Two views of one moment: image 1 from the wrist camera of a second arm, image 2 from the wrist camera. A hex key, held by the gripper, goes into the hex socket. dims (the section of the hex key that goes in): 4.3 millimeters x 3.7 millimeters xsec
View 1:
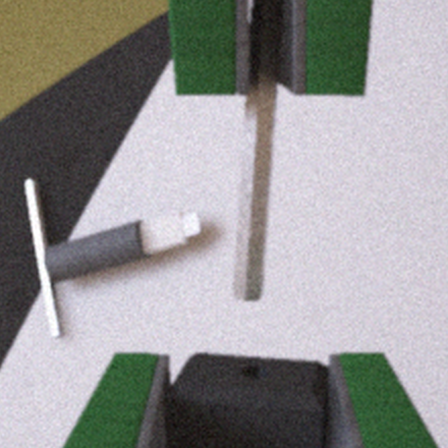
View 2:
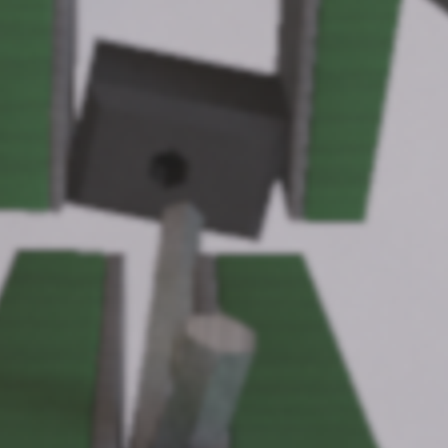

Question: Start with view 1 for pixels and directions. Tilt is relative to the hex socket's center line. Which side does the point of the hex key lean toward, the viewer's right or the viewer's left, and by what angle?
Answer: The viewer's left, 3°
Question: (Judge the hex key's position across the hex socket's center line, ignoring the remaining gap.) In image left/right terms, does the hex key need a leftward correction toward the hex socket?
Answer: No
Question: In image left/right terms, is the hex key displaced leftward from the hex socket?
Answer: Yes
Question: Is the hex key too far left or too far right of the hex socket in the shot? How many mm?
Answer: Left, 1.2 mm
